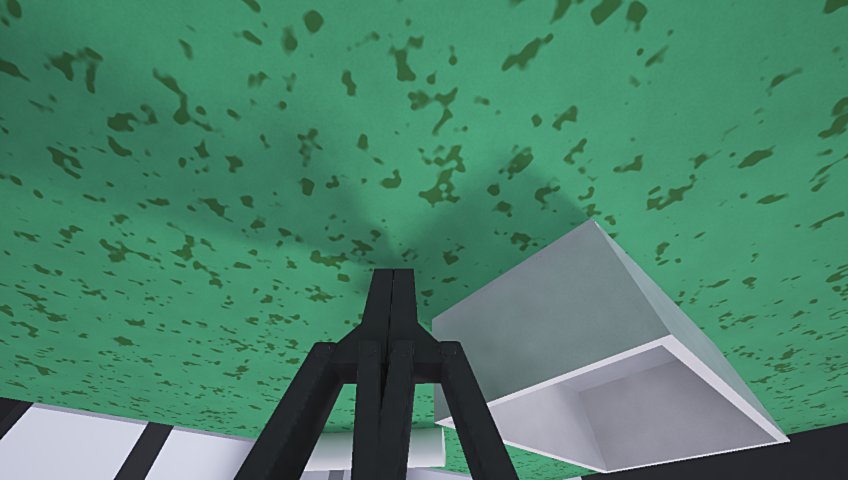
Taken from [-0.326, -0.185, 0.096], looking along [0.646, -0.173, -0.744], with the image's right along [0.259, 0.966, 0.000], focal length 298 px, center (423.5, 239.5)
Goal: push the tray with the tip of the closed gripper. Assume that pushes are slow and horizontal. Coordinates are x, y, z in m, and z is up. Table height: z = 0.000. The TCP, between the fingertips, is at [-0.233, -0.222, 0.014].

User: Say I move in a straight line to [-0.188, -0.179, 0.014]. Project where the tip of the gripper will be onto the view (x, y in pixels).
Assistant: [506, 325]

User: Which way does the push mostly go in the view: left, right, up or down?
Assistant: right

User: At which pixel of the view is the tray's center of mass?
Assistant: [594, 364]

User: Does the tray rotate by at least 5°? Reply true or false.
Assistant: false

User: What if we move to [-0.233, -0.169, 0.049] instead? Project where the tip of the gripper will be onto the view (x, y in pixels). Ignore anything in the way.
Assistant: [548, 343]

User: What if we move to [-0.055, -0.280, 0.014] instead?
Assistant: [398, 426]
